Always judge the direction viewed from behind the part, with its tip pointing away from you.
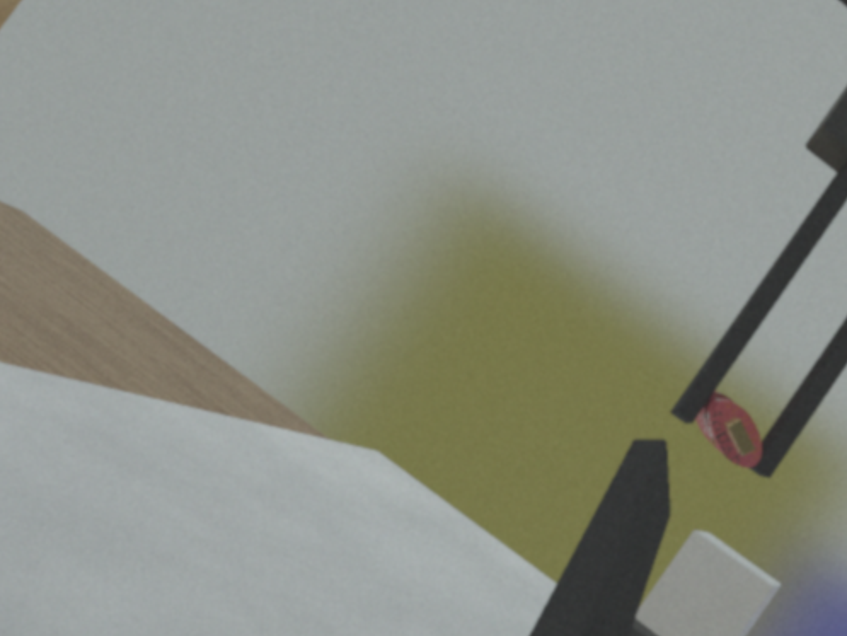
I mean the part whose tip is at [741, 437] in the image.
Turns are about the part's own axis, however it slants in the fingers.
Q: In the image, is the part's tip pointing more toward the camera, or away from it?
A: Toward

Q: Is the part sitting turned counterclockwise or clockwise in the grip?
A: Counterclockwise
